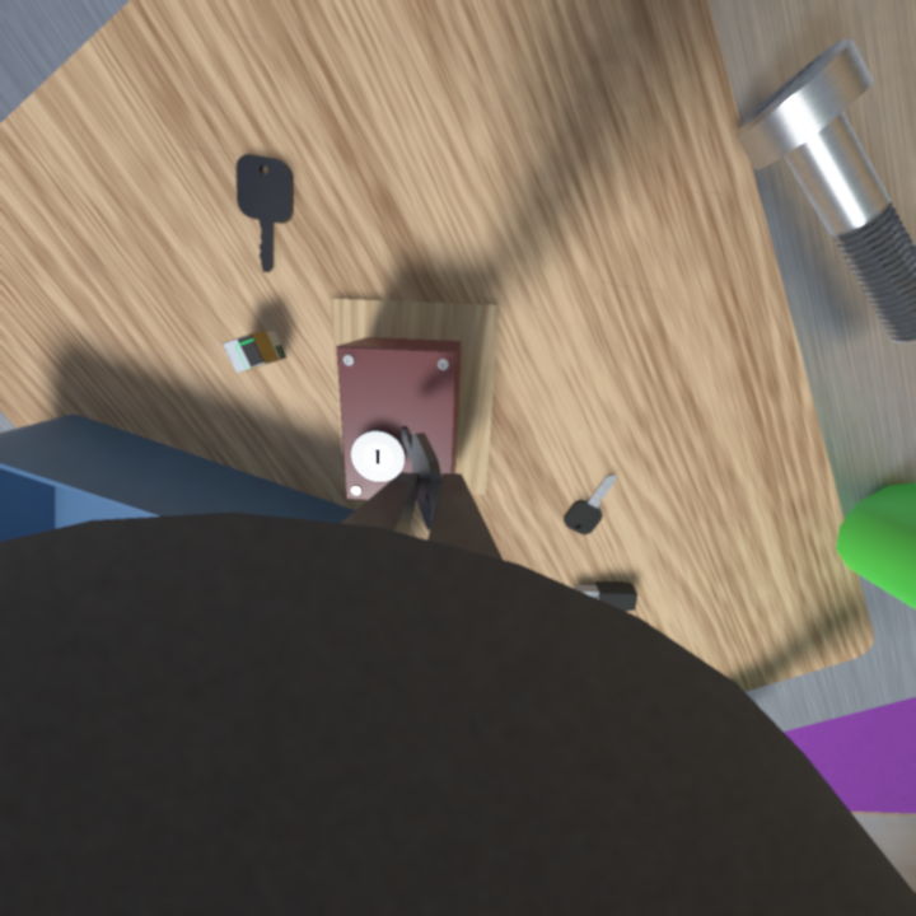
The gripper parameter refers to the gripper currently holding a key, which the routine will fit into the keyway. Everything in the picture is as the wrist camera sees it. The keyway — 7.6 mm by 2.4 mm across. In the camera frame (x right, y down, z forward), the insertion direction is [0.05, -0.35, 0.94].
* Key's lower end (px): (403, 428)
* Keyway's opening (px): (377, 457)
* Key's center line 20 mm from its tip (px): (414, 453)
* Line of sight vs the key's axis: 30.0 degrees
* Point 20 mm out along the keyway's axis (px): (365, 475)
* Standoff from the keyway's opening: 11 mm
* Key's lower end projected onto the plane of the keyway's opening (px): (408, 420)
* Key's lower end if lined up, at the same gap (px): (371, 466)
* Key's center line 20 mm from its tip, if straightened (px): (393, 444)
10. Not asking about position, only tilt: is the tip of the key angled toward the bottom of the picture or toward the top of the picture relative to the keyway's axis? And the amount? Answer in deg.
Up, 11.6 degrees
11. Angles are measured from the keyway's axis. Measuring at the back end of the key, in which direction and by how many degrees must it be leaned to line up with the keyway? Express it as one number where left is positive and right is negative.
+20.5°
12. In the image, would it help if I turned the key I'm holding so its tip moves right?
Yes
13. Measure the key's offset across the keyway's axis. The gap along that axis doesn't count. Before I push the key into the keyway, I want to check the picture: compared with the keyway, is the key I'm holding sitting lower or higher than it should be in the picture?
higher
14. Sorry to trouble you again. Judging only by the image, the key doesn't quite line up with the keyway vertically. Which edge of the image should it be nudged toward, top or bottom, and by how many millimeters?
Bottom, 17 mm
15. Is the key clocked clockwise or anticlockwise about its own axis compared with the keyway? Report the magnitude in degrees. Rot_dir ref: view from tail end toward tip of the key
Anticlockwise, 0.4 degrees
